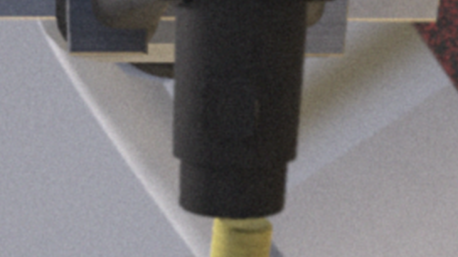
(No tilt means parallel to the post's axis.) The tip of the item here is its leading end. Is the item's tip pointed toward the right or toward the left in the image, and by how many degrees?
Toward the right, 3°
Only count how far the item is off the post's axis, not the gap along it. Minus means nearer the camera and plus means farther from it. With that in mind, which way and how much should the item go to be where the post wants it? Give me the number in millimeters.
+2.3 mm
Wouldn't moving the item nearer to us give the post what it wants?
No
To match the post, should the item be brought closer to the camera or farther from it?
Farther
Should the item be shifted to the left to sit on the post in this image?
No
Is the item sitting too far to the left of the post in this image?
Yes
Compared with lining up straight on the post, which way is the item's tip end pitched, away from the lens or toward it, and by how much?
Toward the lens, 3°
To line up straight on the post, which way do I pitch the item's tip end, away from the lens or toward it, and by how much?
Away from the lens, 3°
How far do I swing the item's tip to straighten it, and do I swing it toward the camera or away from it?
3°, away from the camera
